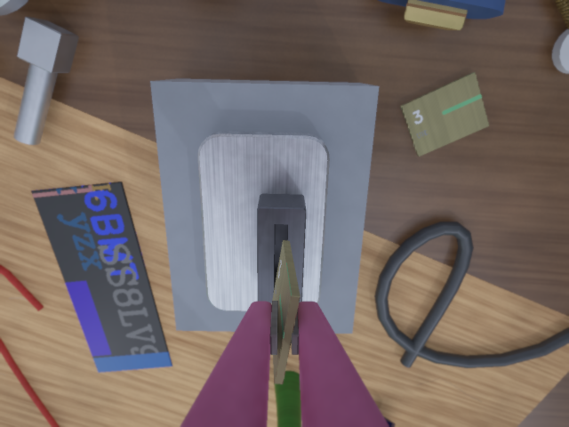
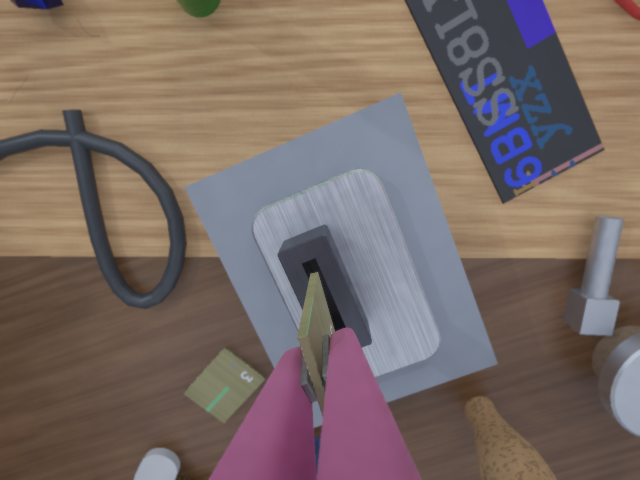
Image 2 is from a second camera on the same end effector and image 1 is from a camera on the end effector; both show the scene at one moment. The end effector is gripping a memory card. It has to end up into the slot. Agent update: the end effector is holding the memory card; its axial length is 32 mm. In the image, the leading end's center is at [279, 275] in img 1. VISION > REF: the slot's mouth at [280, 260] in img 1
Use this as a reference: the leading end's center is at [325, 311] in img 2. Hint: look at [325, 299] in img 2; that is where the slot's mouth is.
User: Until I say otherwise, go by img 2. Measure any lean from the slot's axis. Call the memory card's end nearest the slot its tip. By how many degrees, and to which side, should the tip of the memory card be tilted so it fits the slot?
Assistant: 2° to the left

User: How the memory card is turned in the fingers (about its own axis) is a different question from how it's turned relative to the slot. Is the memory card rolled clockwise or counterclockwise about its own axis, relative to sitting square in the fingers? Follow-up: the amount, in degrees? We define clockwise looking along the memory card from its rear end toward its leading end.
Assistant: Clockwise, 9 deg

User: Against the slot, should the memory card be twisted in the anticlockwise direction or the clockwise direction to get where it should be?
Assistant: anticlockwise

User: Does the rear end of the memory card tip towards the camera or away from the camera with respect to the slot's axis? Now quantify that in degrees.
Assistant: Away, 4 deg

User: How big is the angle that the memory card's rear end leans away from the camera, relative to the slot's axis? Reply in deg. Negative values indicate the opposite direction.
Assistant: 4
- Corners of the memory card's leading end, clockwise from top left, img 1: [282, 239], [289, 240], [277, 309], [270, 308]
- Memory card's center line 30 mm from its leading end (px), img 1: [286, 336]
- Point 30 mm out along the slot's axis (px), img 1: [279, 317]
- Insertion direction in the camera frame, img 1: [0.00, -0.36, 0.93]
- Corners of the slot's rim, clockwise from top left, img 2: [301, 263], [315, 257], [349, 334], [335, 339]
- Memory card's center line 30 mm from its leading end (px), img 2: [318, 380]
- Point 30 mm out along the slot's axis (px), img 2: [324, 350]
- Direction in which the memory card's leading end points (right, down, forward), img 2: [0.06, -0.31, 0.95]
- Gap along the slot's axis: 9.2 mm
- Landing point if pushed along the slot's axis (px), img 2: [325, 299]
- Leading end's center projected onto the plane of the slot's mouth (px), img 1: [280, 261]
